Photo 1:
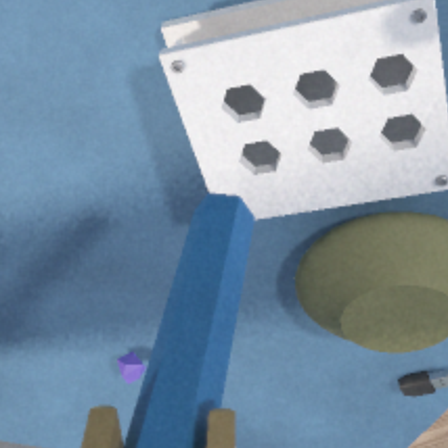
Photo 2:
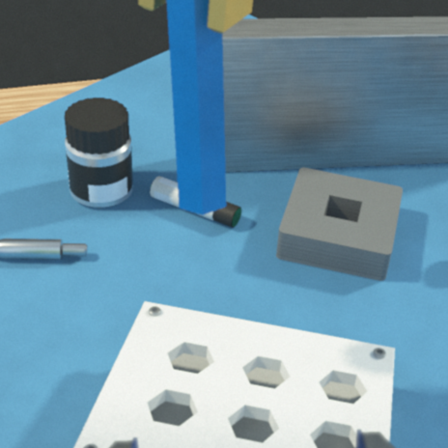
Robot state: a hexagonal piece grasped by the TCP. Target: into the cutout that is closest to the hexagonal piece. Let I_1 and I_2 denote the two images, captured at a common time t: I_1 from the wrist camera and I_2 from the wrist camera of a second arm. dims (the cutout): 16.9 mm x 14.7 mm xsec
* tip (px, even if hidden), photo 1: (224, 211)
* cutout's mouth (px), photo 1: (243, 103)
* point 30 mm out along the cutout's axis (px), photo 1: (236, 151)
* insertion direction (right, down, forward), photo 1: [0.07, -0.50, 0.86]
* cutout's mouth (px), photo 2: (190, 357)
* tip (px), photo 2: (202, 201)
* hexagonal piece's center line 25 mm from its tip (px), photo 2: (199, 129)
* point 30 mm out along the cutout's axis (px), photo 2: (195, 288)
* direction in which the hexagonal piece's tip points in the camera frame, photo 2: [-0.01, 0.83, 0.56]
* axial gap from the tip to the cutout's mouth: 61.9 mm
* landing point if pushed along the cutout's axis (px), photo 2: (192, 353)
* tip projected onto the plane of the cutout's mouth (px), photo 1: (242, 98)

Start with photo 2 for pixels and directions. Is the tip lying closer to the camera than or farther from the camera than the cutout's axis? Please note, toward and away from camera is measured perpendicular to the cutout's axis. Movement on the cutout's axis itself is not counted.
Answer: farther

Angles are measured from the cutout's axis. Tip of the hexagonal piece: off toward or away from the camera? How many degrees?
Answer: Away, 2°

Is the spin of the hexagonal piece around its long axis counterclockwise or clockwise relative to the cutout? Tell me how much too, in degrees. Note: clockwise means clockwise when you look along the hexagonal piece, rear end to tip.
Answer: 16° clockwise

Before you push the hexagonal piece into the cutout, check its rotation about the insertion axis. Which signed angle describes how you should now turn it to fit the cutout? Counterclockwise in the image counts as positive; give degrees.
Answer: +16°

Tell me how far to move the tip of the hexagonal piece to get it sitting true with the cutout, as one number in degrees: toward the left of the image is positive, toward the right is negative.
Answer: 5°

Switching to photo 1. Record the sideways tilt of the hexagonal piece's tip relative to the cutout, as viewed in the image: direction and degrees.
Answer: Right, 3°

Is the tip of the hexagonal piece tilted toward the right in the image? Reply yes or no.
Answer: yes

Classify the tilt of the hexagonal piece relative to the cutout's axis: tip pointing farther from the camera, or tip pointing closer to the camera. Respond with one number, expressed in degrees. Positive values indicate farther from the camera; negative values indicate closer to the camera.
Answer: -4

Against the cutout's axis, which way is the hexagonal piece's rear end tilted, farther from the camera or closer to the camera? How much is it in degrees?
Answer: 4° farther
